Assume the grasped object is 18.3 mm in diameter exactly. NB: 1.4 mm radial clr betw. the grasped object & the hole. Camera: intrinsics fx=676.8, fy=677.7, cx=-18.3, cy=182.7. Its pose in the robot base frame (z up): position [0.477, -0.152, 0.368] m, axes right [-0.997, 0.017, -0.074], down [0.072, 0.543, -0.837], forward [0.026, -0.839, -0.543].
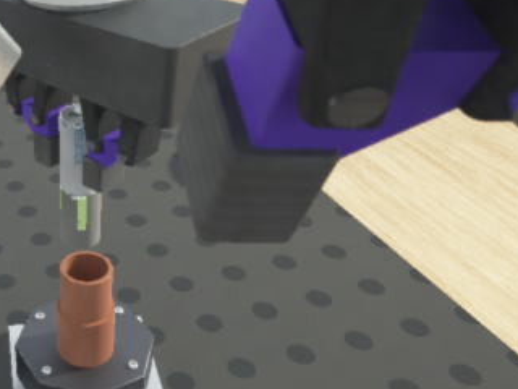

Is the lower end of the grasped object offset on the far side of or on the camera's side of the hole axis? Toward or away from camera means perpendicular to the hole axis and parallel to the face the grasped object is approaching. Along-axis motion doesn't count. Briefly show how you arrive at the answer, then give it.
Bottom at x=80, y=237, hole at x=86, y=267
Gap along the axis ≈ 15.5 mm
Pushed straight in, it lands at x=80, y=263
Its miss has a component of 3.9 px away from the camera
Scale that way ≈ 1.35 px/mm
Offset = 3.9 / 1.35 = 2.9 mm
=> far side

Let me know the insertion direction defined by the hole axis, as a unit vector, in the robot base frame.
[0.00, 0.00, -1.00]

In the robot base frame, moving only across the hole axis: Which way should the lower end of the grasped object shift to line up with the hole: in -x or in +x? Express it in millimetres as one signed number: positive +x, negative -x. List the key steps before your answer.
Move right ≈ 2.9 mm, along [-0.99, 0.15, 0.00]
Move away from the camera ≈ -2.8 mm, along [-0.15, -0.99, 0.00]
x: 2.9 × -0.99 + -2.8 × -0.15 = -2.5 mm
=> -2.5

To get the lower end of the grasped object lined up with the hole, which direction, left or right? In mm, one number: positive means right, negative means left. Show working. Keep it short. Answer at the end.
Bottom at x=80, y=237, hole at x=86, y=267
Gap along the axis ≈ 15.5 mm
Pushed straight in, it lands at x=80, y=263
Its miss has a component of 6.2 px left
Scale that way ≈ 2.11 px/mm
Offset = 6.2 / 2.11 = 2.9 mm
=> 2.9

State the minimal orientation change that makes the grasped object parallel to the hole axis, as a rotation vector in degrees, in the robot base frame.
[-1, 0, 0]

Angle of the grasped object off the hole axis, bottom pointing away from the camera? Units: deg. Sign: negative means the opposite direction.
-1

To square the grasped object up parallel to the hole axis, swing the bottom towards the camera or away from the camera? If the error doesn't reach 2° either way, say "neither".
neither
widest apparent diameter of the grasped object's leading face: 39 px
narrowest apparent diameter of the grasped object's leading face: 23 px
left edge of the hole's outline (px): x=64, y=266
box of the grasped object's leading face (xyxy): [60, 226, 99, 249]
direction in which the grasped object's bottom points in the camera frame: [0.07, 0.84, 0.53]
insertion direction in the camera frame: [0.07, 0.84, 0.54]
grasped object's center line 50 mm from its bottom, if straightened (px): x=80, y=145
